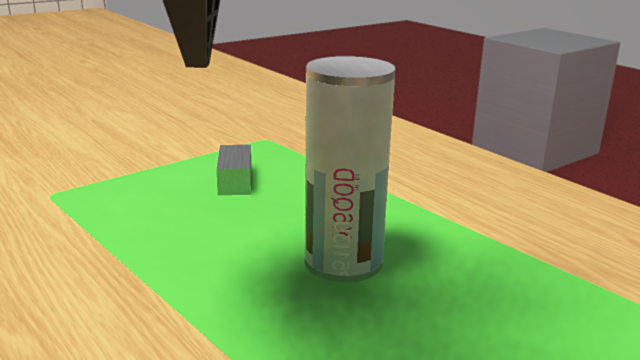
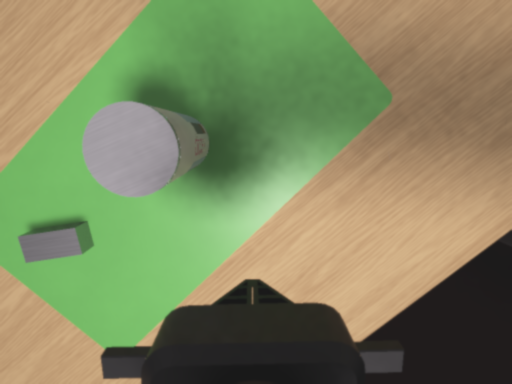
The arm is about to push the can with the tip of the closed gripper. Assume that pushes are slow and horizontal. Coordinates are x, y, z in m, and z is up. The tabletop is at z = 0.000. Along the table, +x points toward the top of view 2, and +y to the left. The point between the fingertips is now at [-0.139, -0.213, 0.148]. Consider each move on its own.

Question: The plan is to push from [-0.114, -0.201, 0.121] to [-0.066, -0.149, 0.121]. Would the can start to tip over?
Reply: Yes

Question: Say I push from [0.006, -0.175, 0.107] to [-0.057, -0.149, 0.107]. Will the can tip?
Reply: Yes
